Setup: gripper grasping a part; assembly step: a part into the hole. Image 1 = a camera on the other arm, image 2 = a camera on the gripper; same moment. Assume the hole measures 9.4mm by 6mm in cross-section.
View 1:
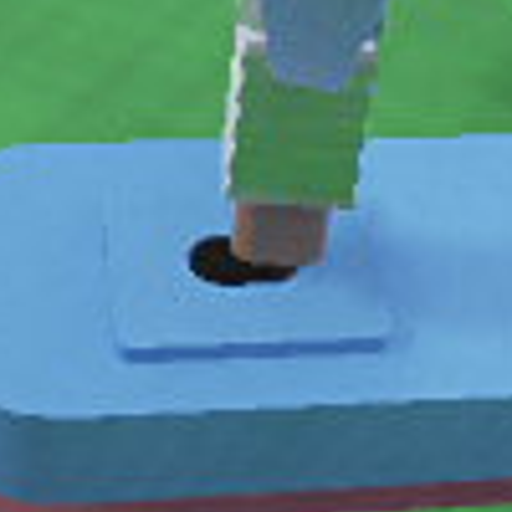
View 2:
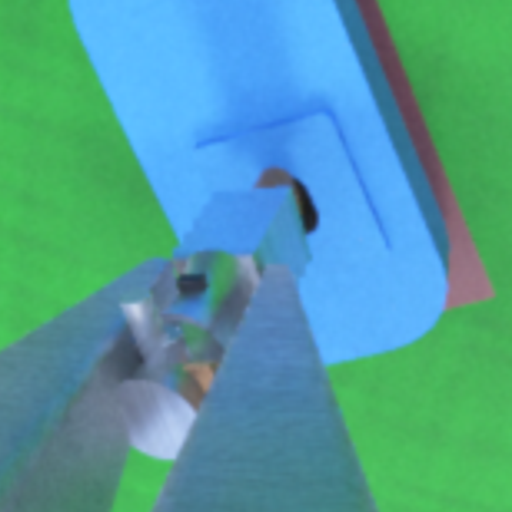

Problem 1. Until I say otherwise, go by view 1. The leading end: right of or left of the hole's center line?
right
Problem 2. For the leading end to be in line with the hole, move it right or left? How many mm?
3 mm left
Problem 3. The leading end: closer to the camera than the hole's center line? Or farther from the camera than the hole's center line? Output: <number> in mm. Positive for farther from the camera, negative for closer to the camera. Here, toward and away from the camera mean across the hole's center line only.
1
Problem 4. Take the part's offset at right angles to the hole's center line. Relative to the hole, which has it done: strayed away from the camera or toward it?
away
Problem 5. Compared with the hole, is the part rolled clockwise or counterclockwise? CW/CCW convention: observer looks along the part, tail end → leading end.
clockwise
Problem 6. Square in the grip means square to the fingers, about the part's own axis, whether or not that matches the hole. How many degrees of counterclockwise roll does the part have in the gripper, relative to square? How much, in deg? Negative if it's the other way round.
11
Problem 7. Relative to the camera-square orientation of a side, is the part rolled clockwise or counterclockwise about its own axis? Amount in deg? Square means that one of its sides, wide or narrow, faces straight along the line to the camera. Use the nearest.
6° counterclockwise
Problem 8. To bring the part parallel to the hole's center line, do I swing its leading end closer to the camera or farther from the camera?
farther
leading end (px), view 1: (276, 248)
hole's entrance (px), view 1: (244, 259)
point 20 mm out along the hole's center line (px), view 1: (265, 79)
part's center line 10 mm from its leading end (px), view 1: (290, 152)
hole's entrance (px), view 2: (291, 206)
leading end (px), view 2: (280, 193)
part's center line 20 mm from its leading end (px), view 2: (233, 278)
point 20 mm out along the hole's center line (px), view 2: (265, 292)
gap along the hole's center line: 1 mm
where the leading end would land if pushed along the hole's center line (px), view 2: (282, 189)
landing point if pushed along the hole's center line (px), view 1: (275, 257)
